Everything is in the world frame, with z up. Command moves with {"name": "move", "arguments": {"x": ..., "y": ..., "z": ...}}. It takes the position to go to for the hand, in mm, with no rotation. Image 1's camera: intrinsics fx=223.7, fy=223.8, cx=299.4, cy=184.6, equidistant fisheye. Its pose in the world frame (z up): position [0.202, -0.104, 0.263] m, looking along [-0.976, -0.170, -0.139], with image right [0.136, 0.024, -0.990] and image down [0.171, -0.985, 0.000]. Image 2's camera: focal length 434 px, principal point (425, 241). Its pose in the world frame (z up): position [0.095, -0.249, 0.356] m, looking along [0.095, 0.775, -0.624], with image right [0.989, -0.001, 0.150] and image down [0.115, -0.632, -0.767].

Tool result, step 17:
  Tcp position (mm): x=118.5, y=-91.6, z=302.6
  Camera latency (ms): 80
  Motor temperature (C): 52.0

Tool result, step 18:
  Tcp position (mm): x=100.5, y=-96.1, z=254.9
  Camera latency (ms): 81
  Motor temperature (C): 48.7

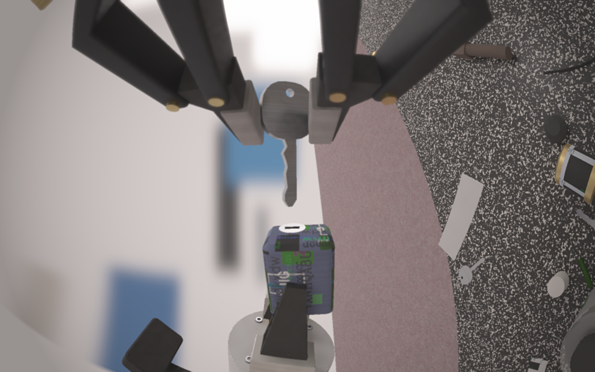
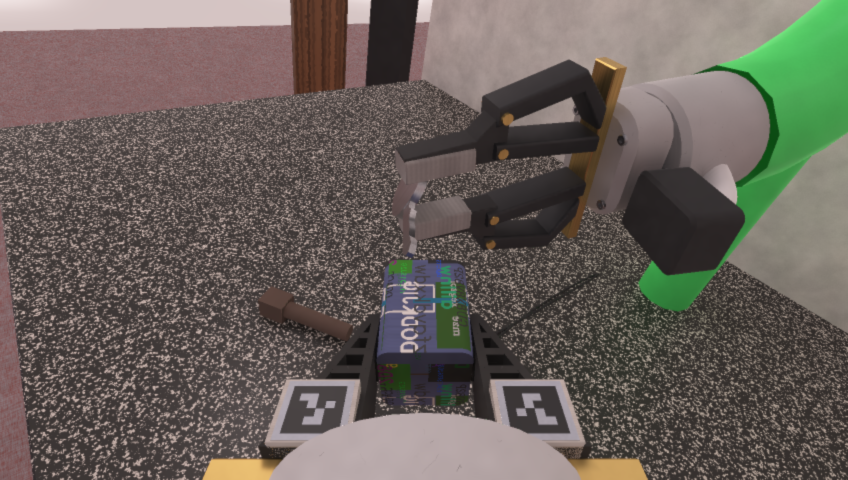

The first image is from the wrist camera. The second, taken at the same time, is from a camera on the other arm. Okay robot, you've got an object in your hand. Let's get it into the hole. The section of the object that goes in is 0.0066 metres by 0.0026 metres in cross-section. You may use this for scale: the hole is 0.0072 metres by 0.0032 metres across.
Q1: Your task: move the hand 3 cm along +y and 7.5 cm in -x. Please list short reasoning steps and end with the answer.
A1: Now at x=100.5, y=-96.1, z=254.9
Move by x=-75.0, y=30.0, z=0.0
x: 100.5 - 75.0 = 25.5
y: -96.1 + 30.0 = -66.1
z: 254.9 + 0.0 = 254.9
So: {"name": "move", "arguments": {"x": 25.5, "y": -66.1, "z": 254.9}}
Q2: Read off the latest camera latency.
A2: 81 ms
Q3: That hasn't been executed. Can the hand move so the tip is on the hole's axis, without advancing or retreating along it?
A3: {"name": "move", "arguments": {"x": 98.5, "y": -96.1, "z": 254.0}}
